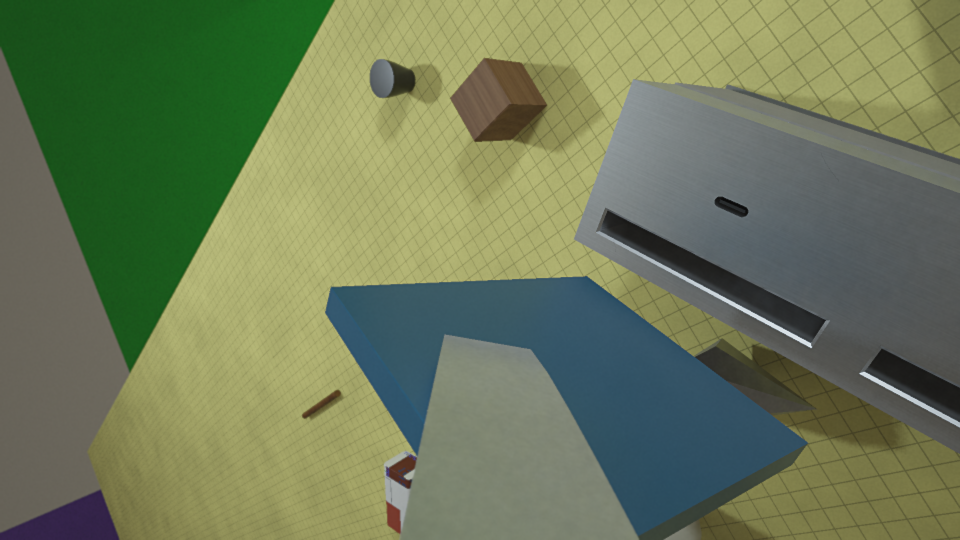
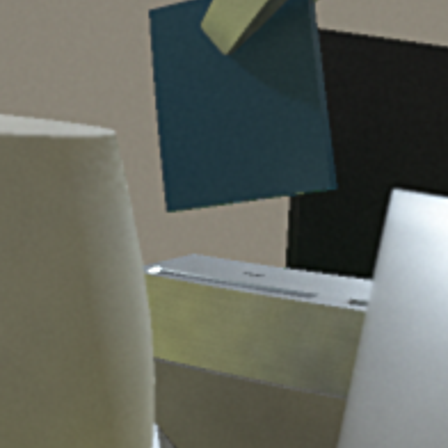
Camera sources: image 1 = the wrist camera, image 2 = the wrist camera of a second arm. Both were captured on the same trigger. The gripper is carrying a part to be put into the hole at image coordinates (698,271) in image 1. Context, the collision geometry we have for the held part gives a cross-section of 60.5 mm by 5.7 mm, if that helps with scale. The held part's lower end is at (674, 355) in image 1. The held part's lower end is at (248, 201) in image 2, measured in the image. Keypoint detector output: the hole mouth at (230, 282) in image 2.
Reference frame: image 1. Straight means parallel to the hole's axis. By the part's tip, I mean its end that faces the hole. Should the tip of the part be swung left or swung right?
It should be swung left.
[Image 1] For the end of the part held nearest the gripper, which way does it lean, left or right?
left
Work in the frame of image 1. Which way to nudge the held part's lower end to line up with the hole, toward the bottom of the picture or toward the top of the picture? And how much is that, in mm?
12.2 mm up
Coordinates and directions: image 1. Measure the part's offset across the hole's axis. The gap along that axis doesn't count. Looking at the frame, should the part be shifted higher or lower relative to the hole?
Higher
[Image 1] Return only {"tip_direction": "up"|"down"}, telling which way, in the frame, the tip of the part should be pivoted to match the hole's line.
{"tip_direction": "up"}
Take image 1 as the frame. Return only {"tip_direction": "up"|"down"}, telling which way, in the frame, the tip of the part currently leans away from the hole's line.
{"tip_direction": "down"}
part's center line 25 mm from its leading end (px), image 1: (603, 370)
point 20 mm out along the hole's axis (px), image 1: (669, 288)
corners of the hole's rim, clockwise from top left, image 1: (606, 210), (825, 321), (810, 344), (598, 231)
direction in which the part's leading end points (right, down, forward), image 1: [0.78, -0.02, 0.63]
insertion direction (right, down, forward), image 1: [0.65, -0.20, 0.73]
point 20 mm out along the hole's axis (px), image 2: (233, 225)
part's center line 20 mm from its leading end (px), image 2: (241, 140)
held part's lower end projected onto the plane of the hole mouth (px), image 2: (243, 291)
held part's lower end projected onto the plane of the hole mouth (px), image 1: (717, 319)
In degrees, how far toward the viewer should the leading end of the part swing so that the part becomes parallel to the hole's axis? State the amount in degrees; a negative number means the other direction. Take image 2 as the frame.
-10.2
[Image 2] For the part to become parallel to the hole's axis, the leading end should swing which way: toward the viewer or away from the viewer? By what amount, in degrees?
10.2° away
